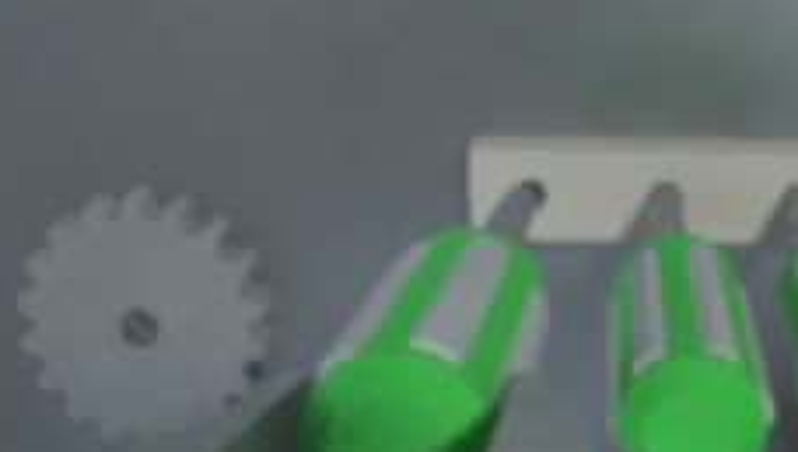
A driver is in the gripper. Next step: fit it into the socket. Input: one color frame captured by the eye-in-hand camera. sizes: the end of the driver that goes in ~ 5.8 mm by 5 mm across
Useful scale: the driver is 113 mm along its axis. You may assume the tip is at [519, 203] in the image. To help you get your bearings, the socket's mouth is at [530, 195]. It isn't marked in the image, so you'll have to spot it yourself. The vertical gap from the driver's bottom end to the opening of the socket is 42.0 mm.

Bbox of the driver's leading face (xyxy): [501, 186, 537, 219]
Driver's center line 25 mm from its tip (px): [501, 238]
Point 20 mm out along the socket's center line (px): [524, 227]
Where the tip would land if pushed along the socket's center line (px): [532, 139]
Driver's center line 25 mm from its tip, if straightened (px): [509, 251]
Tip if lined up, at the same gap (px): [517, 267]
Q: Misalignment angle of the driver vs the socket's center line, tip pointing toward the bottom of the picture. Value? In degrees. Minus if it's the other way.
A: 4
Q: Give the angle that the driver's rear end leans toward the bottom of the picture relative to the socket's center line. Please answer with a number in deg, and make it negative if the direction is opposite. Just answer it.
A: -4
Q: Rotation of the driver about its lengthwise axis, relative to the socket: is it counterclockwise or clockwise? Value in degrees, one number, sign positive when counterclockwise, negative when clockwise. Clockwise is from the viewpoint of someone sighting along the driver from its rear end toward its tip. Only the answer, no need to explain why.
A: 1
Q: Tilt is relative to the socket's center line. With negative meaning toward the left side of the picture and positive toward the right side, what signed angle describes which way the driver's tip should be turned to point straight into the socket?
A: -2°
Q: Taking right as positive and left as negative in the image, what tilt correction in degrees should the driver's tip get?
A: -2°
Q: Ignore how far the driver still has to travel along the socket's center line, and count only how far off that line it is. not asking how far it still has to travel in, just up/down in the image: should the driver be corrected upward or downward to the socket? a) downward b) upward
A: a
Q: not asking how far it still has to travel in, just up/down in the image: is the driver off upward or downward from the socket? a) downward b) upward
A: b
